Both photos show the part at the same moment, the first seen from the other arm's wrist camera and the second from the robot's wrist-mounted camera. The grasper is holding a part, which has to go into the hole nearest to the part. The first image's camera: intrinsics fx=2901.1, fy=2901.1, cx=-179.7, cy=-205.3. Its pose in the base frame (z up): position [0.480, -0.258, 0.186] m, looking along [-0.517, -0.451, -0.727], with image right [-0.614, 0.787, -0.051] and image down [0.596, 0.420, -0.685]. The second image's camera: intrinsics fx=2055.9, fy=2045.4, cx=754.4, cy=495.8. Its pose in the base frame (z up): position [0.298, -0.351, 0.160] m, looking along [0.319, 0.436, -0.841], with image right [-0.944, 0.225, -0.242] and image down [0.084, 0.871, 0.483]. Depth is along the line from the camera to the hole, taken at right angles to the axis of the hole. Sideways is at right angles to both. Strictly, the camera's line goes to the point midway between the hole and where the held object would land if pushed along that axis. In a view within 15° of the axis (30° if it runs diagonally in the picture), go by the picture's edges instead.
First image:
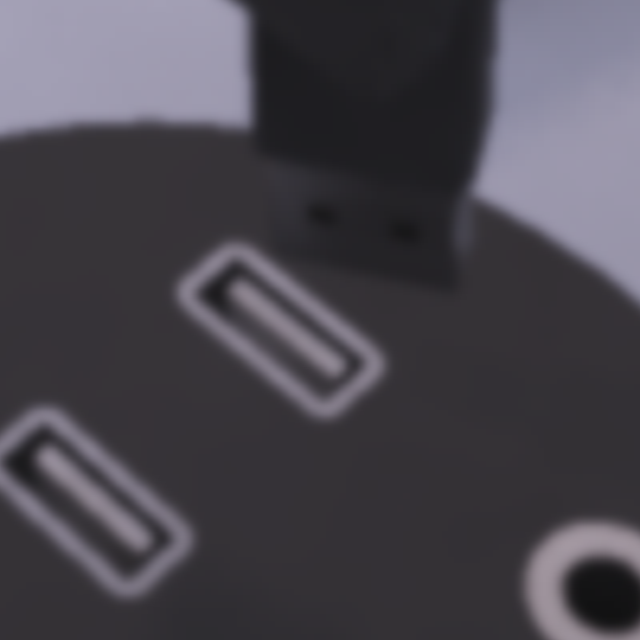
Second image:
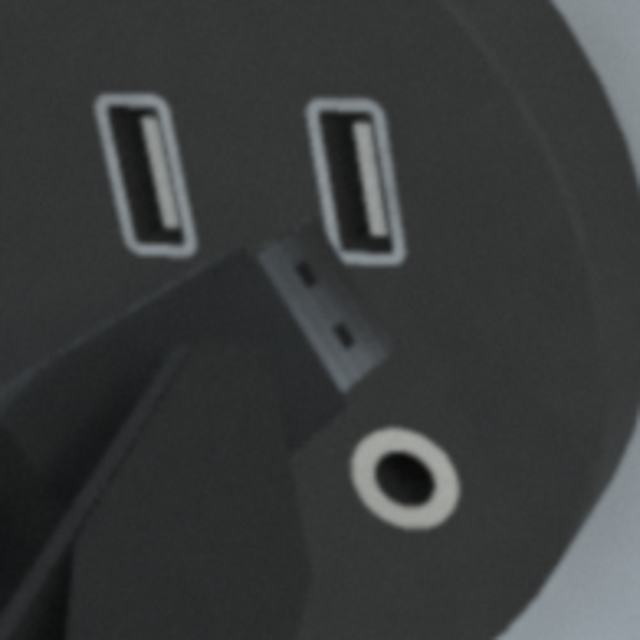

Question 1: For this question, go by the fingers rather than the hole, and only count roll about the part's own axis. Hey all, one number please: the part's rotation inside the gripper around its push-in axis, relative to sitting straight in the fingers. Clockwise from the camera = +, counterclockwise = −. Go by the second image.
-27°
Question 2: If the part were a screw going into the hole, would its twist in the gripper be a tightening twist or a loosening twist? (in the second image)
It would be a loosening twist of 27 degrees.
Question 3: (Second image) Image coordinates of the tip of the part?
[336, 293]
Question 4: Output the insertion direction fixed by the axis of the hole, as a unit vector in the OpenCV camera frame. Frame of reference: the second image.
[0.24, -0.48, 0.84]
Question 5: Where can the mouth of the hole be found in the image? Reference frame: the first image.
[279, 328]
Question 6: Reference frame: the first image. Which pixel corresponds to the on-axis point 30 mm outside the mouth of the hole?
[310, 57]
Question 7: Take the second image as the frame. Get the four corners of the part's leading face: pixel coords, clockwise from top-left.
[272, 238], [316, 213], [399, 348], [355, 370]
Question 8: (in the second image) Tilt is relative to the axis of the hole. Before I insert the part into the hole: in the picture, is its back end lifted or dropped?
Lifted
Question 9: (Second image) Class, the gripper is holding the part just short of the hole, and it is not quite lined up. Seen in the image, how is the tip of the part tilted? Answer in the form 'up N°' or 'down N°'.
down 5°
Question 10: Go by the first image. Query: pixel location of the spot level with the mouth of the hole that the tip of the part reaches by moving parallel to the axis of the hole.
[356, 347]
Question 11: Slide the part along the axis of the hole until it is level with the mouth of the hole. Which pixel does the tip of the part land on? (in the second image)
[394, 237]
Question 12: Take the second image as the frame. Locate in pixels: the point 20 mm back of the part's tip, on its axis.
[207, 385]
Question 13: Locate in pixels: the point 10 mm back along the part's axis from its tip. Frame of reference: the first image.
[371, 153]
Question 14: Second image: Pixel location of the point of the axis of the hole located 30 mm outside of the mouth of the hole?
[180, 336]
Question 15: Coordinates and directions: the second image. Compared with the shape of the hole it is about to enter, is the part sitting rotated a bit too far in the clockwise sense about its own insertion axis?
No
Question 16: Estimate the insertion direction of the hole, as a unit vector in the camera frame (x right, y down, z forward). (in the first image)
[0.05, 0.68, 0.73]
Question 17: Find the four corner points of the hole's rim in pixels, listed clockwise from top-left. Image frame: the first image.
[188, 294], [236, 253], [372, 363], [324, 406]
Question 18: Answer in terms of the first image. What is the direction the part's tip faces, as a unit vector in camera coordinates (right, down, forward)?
[0.12, 0.72, 0.69]
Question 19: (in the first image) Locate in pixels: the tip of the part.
[371, 250]
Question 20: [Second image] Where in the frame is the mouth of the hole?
[356, 183]
